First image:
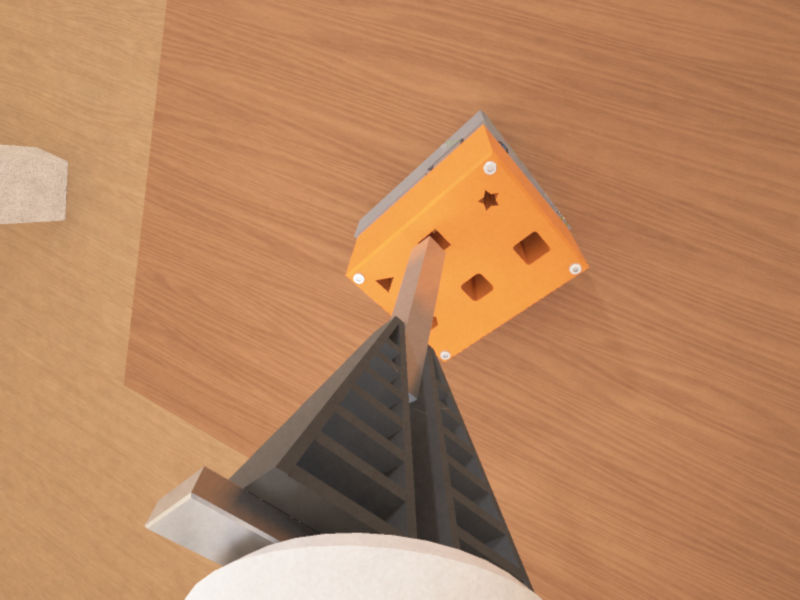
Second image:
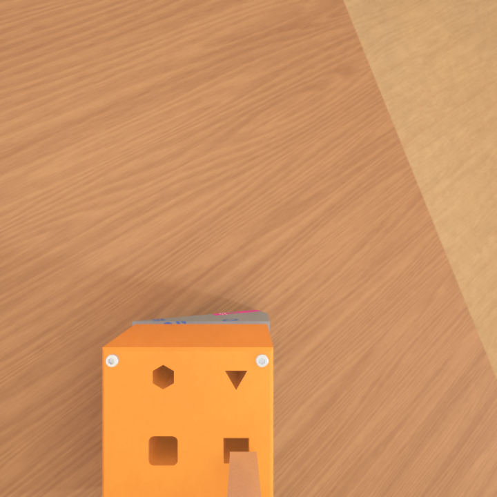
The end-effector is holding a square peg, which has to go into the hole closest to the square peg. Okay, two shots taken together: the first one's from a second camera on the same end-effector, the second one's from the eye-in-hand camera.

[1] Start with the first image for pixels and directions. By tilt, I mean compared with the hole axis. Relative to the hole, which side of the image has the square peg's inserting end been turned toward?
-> Right
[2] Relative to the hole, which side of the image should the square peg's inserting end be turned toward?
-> Left
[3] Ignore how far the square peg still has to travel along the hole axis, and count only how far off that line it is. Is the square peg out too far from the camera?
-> No
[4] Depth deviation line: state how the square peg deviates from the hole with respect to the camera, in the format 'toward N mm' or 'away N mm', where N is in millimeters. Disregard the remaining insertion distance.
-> toward 2.3 mm
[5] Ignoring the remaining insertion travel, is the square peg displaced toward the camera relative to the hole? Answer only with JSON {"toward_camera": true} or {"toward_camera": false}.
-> {"toward_camera": true}
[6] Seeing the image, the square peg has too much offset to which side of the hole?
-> The left
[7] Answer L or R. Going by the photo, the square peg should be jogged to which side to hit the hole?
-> R
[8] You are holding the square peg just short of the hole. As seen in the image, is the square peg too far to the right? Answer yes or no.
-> No
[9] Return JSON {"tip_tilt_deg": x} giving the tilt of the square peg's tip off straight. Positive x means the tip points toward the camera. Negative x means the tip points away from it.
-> {"tip_tilt_deg": 5}
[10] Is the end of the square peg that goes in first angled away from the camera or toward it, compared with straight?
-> toward
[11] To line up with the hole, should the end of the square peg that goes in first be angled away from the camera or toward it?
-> away
